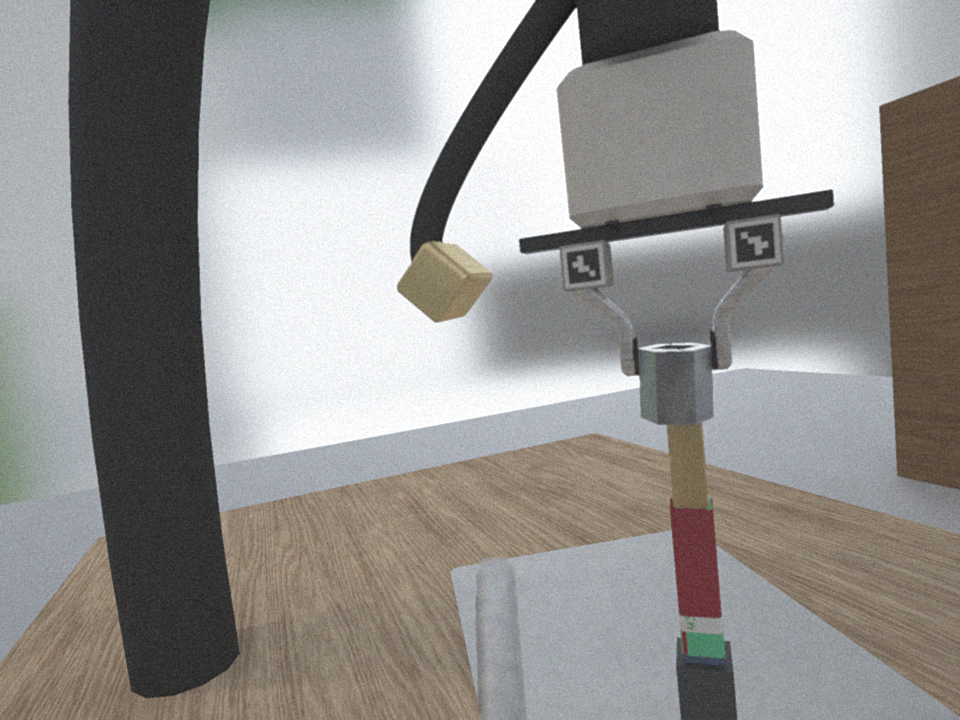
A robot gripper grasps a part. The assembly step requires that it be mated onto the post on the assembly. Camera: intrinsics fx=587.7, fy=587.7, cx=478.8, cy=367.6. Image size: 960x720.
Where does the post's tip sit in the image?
(684, 422)
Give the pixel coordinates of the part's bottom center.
(676, 417)
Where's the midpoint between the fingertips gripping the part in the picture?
(675, 372)
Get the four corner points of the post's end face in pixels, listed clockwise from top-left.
(667, 419), (701, 418), (702, 425), (666, 426)
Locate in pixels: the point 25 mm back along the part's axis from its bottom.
(674, 352)
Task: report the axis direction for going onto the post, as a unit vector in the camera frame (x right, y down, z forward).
[0.12, 0.99, 0.10]
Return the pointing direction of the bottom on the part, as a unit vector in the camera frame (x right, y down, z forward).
[0.08, 0.99, 0.14]
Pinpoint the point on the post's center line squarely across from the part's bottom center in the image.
(683, 417)
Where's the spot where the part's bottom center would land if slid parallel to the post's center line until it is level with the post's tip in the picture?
(676, 422)
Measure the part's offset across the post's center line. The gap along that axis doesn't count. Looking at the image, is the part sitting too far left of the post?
Yes
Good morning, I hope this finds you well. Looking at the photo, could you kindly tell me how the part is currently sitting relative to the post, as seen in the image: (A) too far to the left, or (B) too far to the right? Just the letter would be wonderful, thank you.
A
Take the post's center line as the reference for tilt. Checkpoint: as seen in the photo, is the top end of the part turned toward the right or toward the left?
right
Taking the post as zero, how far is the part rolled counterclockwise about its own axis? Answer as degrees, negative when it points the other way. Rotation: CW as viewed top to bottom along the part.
-29
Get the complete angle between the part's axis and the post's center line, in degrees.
3°
